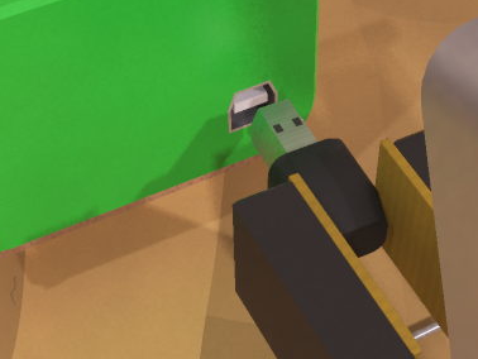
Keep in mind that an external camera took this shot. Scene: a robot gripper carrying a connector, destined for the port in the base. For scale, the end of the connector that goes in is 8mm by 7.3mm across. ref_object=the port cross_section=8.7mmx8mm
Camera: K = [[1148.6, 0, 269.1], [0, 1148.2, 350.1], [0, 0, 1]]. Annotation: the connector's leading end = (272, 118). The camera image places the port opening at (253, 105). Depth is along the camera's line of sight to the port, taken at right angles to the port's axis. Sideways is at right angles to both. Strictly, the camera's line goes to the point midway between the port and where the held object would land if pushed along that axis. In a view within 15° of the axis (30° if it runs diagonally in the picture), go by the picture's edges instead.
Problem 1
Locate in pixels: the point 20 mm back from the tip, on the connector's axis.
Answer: (327, 199)

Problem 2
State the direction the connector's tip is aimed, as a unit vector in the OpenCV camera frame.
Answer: [-0.44, -0.76, 0.48]

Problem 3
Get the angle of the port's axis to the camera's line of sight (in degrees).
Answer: 49.8

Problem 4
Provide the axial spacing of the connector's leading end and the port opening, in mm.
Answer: 8

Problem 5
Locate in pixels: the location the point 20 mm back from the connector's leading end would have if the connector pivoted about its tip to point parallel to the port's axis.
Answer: (328, 197)

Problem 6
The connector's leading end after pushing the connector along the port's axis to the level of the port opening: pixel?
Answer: (252, 90)

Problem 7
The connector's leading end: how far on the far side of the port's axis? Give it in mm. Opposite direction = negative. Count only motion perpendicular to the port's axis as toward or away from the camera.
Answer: -3

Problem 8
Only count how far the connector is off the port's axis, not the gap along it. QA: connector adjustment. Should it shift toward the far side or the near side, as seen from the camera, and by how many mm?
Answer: Far side, 3 mm

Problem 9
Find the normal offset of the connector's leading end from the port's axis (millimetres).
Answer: 4
